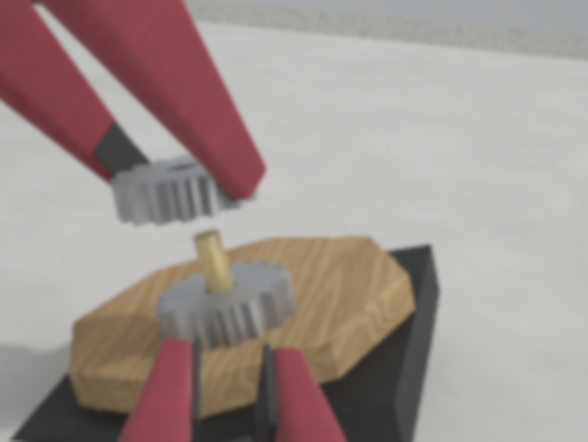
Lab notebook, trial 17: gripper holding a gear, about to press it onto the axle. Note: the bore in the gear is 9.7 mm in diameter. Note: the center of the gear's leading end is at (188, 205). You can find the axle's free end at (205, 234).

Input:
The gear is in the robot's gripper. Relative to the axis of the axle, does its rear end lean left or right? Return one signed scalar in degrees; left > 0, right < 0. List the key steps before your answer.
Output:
Leading end at (188, 205)
10 mm back along its center line: (182, 172)
If it were straight, that would be at (179, 173)
The difference has a component of 3.3 px right
At about 3.42 px/mm, that's 3.3 / 3.42 = 1.0 mm
Its rear end leans asin(1.0 / 10) = 6° that way, so its leading end points left
=> -6
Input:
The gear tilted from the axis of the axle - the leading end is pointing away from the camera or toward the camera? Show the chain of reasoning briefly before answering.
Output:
If it were straight, the gear would be seen about 76° from end-on
It's seen about 78° from end-on
Its rear end leans 78 - 76 = 2° away from the camera, so its leading end points toward the camera
=> Toward
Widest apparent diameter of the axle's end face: 28 px
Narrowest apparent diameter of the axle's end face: 8 px
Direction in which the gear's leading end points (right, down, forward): [0.17, 0.92, 0.35]
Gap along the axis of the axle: 9.3 mm
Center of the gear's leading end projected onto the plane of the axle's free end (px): (196, 235)
